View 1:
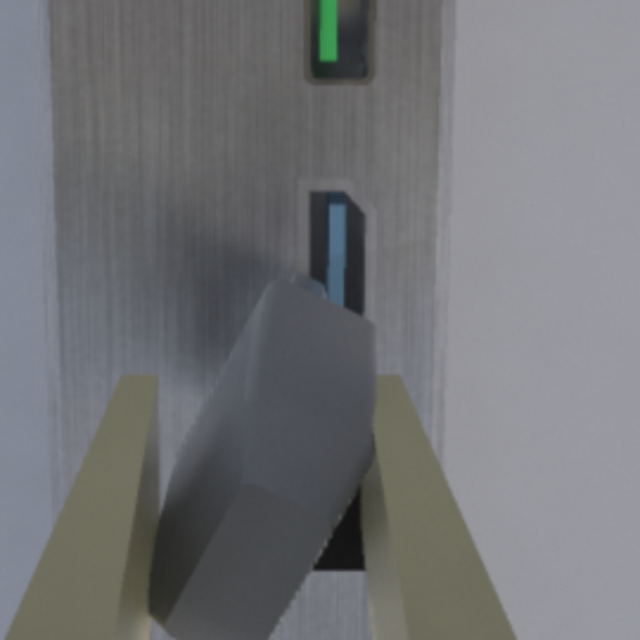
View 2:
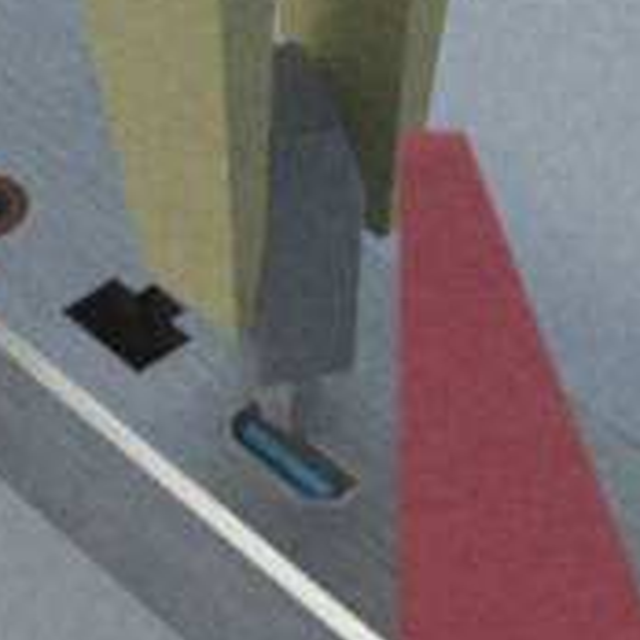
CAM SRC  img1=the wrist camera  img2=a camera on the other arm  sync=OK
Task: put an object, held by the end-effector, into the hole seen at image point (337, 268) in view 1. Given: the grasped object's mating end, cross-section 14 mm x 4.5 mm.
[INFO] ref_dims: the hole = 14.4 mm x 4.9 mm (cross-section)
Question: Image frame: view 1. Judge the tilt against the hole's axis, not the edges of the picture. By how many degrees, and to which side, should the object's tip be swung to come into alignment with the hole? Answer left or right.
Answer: 5 degrees, left
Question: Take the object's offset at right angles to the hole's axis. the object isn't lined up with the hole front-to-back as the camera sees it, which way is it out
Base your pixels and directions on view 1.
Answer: back, away from the camera
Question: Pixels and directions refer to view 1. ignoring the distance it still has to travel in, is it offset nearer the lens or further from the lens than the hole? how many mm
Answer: further from the lens, 7 mm
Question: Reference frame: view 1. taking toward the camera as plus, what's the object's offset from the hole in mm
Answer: -7 mm
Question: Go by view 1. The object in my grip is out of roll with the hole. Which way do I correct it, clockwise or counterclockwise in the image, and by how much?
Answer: Counterclockwise, by 26°.
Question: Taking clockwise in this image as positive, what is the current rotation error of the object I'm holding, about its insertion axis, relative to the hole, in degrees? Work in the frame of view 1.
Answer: +26°
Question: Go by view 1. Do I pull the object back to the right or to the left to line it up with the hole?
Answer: right
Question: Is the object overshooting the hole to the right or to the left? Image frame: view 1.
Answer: left
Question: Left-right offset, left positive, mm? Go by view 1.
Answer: 5 mm
